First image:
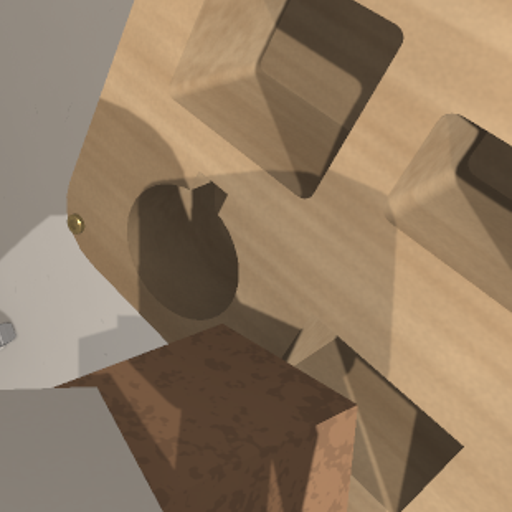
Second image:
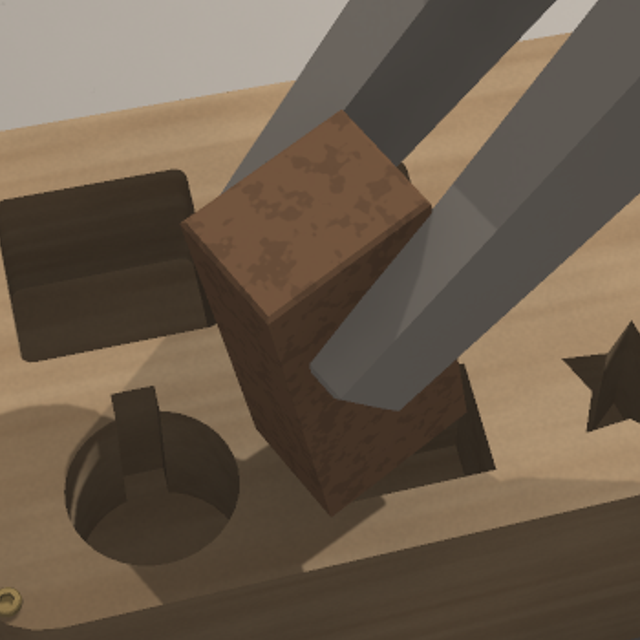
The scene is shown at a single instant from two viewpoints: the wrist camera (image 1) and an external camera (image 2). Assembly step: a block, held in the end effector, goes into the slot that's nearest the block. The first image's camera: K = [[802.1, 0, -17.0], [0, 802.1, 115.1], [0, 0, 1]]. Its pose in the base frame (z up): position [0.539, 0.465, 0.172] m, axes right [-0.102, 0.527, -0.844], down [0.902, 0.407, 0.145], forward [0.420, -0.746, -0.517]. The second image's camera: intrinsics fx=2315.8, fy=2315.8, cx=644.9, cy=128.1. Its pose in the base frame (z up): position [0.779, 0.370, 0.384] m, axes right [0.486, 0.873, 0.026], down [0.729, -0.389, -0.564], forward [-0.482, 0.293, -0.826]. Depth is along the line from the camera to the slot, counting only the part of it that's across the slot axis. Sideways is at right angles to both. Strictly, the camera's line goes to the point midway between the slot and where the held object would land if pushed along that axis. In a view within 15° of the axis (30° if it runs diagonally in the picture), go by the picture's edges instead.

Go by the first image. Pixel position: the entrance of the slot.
[352, 413]
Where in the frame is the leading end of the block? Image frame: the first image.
[283, 412]
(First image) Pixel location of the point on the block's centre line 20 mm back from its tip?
[182, 459]
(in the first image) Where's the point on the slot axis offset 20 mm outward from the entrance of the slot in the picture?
[276, 473]
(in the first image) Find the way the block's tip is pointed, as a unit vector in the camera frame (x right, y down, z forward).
[0.88, -0.16, 0.45]
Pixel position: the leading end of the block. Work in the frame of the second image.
[362, 422]
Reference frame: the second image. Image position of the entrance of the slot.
[398, 433]
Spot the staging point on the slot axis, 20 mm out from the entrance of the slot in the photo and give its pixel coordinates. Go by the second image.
[402, 367]
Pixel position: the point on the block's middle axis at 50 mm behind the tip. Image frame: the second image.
[320, 266]
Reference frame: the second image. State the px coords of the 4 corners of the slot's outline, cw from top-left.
[301, 397], [464, 363], [496, 469], [328, 507]
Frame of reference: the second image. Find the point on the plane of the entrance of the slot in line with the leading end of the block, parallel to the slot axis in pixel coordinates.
[360, 450]
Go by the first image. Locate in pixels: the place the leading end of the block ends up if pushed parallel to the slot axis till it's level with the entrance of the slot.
[315, 388]
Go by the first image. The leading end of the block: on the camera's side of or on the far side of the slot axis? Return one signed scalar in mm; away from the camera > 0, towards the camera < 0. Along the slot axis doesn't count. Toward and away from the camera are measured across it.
2.6
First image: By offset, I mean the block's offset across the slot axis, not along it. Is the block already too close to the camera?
No
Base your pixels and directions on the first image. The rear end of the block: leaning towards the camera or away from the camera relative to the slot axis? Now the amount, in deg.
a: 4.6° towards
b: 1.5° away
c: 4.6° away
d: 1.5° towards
c
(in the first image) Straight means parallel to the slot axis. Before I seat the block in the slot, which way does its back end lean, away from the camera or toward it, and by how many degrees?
Away from the camera, by 4.6 degrees.
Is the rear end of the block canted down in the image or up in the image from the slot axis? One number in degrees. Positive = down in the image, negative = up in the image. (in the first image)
-7.4
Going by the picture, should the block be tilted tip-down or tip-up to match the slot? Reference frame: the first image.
tip-up
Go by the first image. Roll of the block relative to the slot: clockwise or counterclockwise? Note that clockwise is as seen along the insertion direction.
Counterclockwise
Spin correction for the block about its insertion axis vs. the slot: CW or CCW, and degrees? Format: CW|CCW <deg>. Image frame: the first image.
CW 24.0
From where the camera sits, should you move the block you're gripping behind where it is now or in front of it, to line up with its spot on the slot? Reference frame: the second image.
Behind
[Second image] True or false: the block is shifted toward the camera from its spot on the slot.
True
